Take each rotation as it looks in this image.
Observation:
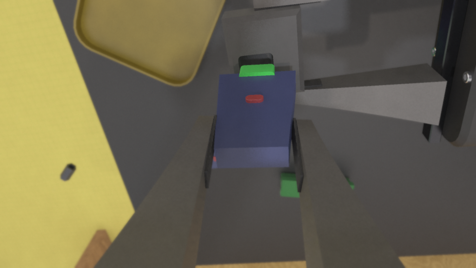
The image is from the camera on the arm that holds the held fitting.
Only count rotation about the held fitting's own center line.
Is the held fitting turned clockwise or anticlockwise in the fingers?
anticlockwise
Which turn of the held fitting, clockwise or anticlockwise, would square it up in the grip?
clockwise
